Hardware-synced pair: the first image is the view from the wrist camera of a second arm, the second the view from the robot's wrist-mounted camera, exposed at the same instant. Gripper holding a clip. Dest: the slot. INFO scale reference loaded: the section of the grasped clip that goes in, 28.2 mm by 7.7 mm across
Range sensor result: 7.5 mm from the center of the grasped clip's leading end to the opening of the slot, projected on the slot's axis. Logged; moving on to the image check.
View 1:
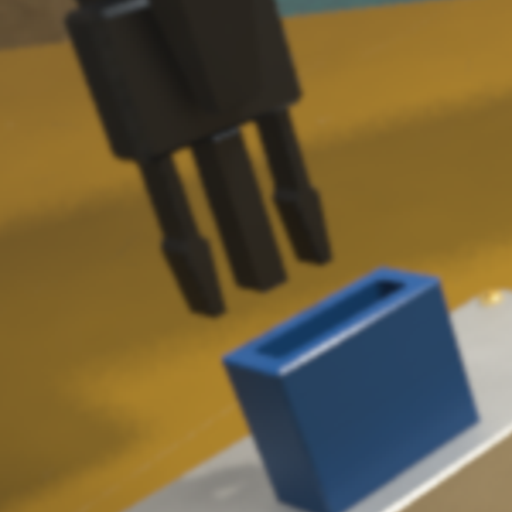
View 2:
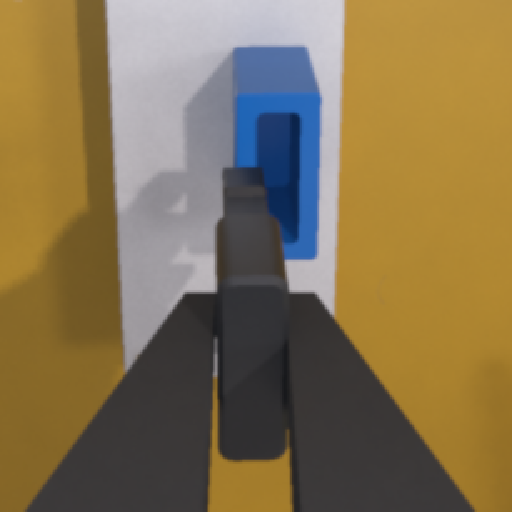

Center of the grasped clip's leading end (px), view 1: (263, 285)
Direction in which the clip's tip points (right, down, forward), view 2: [-0.04, -0.30, 0.95]
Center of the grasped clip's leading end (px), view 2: (242, 227)
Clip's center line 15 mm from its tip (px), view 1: (234, 198)
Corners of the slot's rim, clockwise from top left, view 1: (249, 351), (379, 277), (410, 283), (280, 359)
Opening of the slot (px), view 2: (277, 180)
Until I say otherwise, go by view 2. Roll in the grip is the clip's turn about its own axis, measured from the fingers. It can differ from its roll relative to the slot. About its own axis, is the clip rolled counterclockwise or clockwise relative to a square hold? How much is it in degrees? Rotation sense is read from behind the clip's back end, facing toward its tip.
0 deg
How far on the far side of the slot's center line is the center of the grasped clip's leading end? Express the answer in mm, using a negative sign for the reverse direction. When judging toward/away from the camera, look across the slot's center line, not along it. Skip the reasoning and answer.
+5.5
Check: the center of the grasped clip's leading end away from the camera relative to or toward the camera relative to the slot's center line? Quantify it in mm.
Away, 5.5 mm
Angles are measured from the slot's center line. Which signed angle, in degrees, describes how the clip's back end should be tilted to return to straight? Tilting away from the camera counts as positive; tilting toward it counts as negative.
+2°
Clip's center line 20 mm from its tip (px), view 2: (246, 280)
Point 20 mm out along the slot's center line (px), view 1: (293, 203)
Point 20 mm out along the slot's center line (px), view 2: (285, 230)
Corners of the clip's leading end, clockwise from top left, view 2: (222, 167), (262, 166), (262, 284), (223, 285)
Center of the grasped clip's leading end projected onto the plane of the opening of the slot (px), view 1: (278, 326)
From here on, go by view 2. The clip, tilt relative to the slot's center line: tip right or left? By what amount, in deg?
0 deg
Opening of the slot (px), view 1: (331, 316)
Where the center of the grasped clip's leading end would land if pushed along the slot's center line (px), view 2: (241, 208)
